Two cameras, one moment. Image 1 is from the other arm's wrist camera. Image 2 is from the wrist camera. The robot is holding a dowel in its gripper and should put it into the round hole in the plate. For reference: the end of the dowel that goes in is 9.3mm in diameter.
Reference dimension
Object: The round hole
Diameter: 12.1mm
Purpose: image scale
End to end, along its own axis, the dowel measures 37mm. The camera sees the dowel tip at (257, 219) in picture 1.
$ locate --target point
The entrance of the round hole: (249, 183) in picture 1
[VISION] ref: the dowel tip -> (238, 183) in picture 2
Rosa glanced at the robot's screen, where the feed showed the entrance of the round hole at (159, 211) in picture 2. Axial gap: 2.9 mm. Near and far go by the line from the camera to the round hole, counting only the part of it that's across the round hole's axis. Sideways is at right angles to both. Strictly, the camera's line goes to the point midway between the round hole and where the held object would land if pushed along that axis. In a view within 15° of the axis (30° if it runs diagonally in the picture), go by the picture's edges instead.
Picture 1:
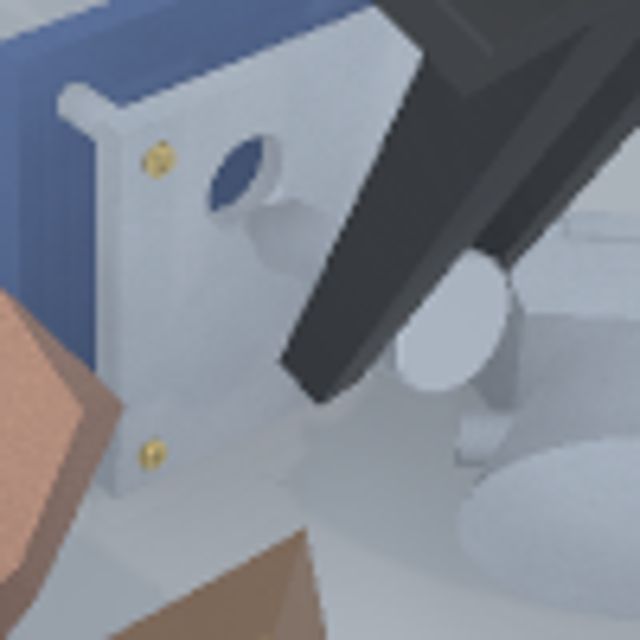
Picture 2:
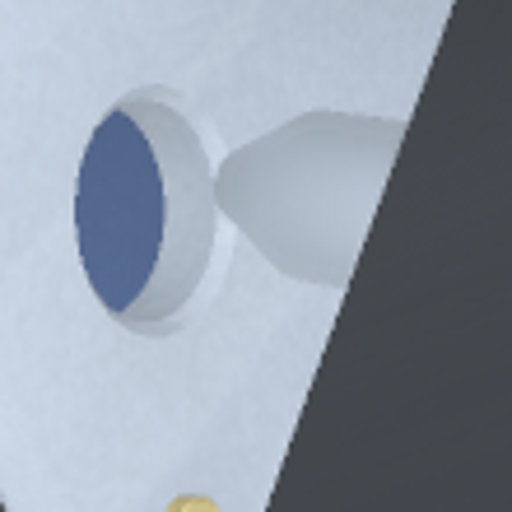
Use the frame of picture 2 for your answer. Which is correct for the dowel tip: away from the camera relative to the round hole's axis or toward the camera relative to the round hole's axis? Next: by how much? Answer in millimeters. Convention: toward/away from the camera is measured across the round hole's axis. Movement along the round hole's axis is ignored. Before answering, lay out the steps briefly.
Picture 2: tip at (238, 183), round hole at (159, 211)
Picture 1: tip at (257, 219), round hole at (249, 183)
Let g be the gap along the axis, d the offset away from picture 2's camera, and s the offset downward in picture 2
s ≈ -1.5 mm
In picture 2 it looks 4.3 mm out along the axis: 0.77 g + 0.64 d = 4.3
In picture 1 it looks 3.2 mm across the axis (down is positive): 1.0 d + 0.1 s = 3.2
Solving: g = 2.8 mm, d = 3.4 mm
Final answer: Away, 3.4 mm
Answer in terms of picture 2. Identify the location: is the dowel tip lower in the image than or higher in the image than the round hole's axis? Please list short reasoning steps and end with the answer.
Tip at (238, 183), round hole at (159, 211)
Gap along the axis ≈ 2.9 mm
Pushed straight in, it lands at (197, 183)
Its miss has a component of 27.3 px up in the image
Scale that way ≈ 18.19 px/mm
Offset = 27.3 / 18.19 = 1.5 mm
Final answer: Higher
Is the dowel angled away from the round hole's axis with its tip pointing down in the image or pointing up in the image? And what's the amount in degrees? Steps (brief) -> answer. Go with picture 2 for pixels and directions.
Tip at (238, 183)
10 mm back along its center line: (377, 205)
If it were straight, that would be at (388, 182)
The difference has a component of 23.6 px down in the image
At about 18.95 px/mm, that's 23.6 / 18.95 = 1.2 mm
Its back end leans asin(1.2 / 10) = 7° that way, so its tip points up in the image
Final answer: Up, 7°
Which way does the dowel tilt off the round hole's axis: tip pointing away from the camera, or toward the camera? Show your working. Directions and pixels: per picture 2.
If it were straight, the dowel would be seen about 52° from end-on
It's seen about 47° from end-on
Its back end leans 52 - 47 = 5° toward the camera, so its tip points away from the camera
Final answer: Away
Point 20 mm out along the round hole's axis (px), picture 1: (357, 256)
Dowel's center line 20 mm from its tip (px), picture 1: (361, 275)
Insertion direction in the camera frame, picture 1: [-0.60, -0.33, 0.73]
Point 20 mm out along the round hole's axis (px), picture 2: (467, 211)
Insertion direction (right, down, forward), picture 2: [-0.84, 0.00, 0.54]
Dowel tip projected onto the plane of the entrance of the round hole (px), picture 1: (243, 209)
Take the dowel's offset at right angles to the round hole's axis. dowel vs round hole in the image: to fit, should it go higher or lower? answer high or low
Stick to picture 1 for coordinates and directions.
high
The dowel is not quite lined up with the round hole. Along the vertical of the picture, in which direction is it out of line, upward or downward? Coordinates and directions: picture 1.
Downward
